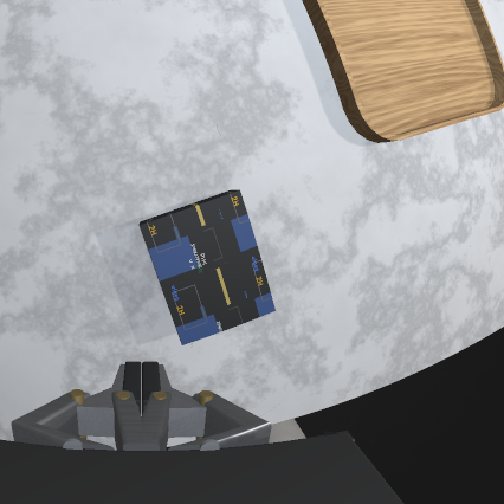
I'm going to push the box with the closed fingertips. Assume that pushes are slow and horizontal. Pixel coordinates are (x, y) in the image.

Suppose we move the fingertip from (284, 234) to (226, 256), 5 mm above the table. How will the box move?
It slides along with almost no turn.
